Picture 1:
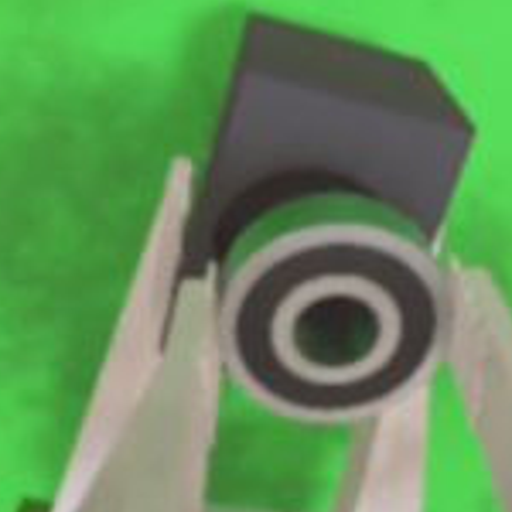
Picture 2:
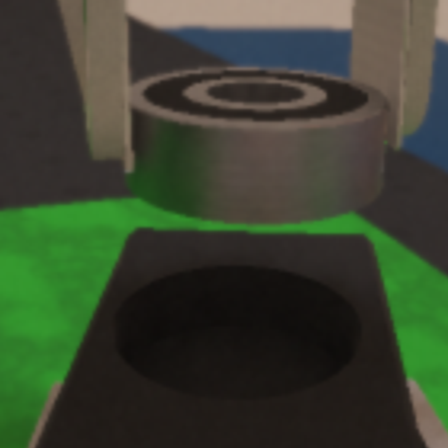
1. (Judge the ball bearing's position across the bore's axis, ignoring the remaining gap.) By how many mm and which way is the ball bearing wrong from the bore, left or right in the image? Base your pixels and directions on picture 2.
2.2 mm right
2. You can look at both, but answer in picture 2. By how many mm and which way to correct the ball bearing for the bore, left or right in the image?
2.2 mm left
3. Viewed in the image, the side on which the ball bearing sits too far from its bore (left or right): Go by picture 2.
Right
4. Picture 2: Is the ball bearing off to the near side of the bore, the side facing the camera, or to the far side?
far
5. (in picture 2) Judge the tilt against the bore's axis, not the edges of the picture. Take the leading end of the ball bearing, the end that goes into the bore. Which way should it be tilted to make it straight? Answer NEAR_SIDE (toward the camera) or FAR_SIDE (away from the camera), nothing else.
FAR_SIDE
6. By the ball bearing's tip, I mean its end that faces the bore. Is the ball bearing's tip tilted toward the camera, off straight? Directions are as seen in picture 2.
Yes.
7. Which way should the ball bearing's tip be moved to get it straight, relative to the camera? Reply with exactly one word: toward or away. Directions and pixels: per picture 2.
away
